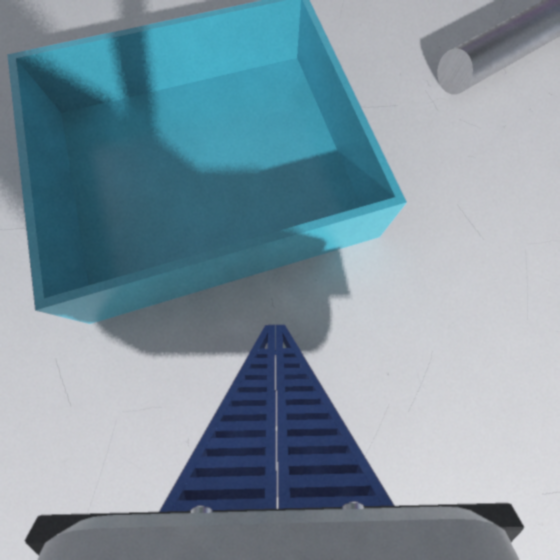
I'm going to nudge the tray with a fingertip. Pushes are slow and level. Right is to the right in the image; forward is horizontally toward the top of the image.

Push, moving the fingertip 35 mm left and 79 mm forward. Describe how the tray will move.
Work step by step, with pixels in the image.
The push goes from [275, 328] to [212, 186].
In the image, it goes mostly up.
The center of mass is at [205, 158].
The push's line passes through the center of mass.
Pushing up, through the center of mass, slides it with almost no turn.
Answer: It slides along with almost no turn.

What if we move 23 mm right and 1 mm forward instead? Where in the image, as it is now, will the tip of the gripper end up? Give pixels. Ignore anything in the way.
[321, 326]

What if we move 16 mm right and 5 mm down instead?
[306, 329]

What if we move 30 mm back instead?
[274, 393]
